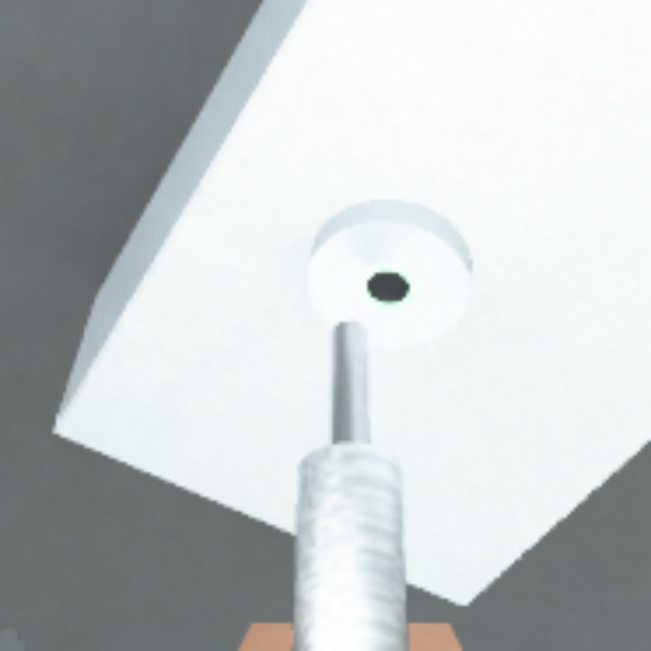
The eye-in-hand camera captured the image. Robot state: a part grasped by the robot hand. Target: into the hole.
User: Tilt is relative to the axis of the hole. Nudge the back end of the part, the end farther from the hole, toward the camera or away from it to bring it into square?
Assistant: Toward the camera

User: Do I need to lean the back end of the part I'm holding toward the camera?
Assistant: Yes.

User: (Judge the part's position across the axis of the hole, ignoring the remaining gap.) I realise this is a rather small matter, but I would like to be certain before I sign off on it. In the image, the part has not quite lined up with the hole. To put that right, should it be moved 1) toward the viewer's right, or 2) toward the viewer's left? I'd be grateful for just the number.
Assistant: 1

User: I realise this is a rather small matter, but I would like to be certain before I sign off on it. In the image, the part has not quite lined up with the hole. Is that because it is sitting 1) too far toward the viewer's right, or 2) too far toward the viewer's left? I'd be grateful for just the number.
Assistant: 2

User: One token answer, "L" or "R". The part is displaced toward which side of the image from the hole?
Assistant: L

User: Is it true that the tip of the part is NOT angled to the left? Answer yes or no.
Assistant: no
